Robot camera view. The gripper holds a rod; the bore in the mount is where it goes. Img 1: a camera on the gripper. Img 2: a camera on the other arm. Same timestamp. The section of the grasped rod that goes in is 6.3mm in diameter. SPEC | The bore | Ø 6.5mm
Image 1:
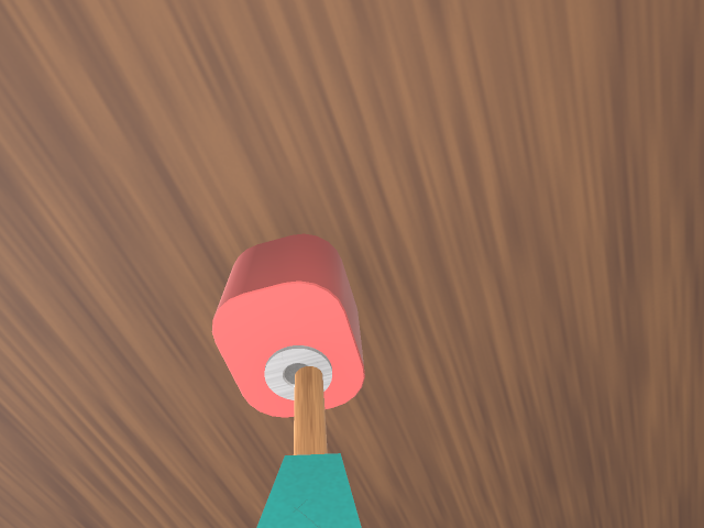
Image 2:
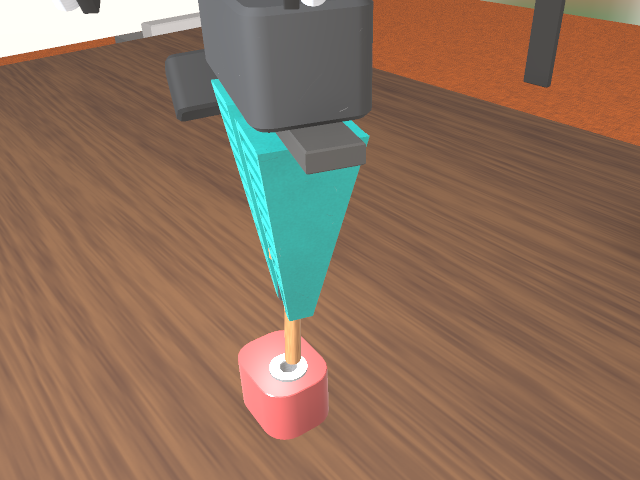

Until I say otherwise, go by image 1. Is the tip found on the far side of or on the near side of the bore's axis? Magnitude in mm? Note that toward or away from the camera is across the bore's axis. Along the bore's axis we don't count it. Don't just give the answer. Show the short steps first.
Image 1: tip at (308, 375), bore at (298, 375)
Image 2: tip at (292, 359), bore at (288, 366)
Let g be the gap along the axis, d the offset away from image 1's camera, and s the offset to the right in image 1
s ≈ 2.3 mm
In image 1 it looks 0.0 mm out along the axis: 0.66 g + 0.75 d - 0.01 s = 0.0
In image 2 it looks 2.4 mm out along the axis: 0.72 g - 0.69 d + 0.09 s = 2.4
Solving: g = 1.7 mm, d = -1.4 mm
Answer: near side, 1.4 mm
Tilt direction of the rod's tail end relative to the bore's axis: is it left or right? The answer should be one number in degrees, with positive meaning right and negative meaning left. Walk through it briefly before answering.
Tip at (308, 375)
10 mm back along its center line: (309, 409)
If it were straight, that would be at (307, 408)
The difference has a component of 2.3 px right
At about 4.84 px/mm, that's 2.3 / 4.84 = 0.5 mm
Its tail end leans asin(0.5 / 10) = 3° that way, so its tip points left
Answer: 3
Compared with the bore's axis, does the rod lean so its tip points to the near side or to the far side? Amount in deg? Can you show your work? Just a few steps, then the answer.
Tip at (308, 375)
10 mm back along its center line: (309, 409)
If it were straight, that would be at (307, 408)
The difference has a component of 0.5 px to the far side
At about 3.57 px/mm, that's 0.5 / 3.57 = 0.1 mm
Its tail end leans asin(0.1 / 10) = 1° that way, so its tip points to the near side
Answer: near side, 1 degree
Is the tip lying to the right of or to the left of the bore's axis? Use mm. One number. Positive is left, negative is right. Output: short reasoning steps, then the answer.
Tip at (308, 375), bore at (298, 375)
Gap along the axis ≈ 1.6 mm
Pushed straight in, it lands at (309, 370)
Its miss has a component of 10.1 px right
Scale that way ≈ 4.37 px/mm
Offset = 10.1 / 4.37 = 2.3 mm
Answer: -2.3
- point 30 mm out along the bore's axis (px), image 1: (289, 492)
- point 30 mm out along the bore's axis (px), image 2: (283, 308)
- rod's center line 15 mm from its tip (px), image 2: (292, 331)
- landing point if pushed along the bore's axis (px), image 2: (293, 362)
